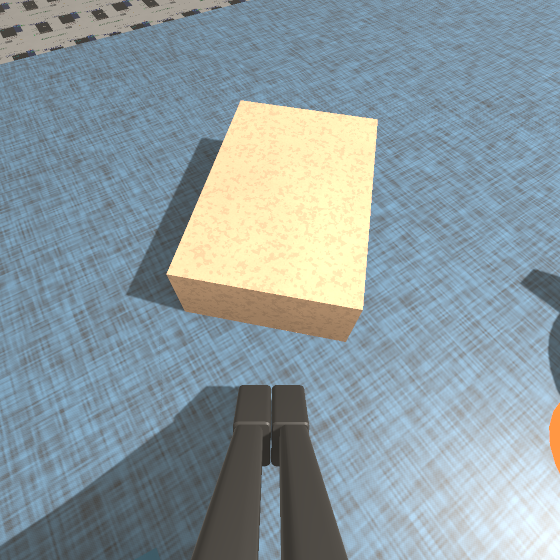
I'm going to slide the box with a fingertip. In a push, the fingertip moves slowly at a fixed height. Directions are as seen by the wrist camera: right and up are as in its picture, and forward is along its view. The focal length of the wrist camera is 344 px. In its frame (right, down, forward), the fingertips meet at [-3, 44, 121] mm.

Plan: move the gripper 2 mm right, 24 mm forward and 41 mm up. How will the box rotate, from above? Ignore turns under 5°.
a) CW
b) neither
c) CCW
b

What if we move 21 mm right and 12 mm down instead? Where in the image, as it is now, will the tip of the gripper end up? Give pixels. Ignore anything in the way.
[331, 437]
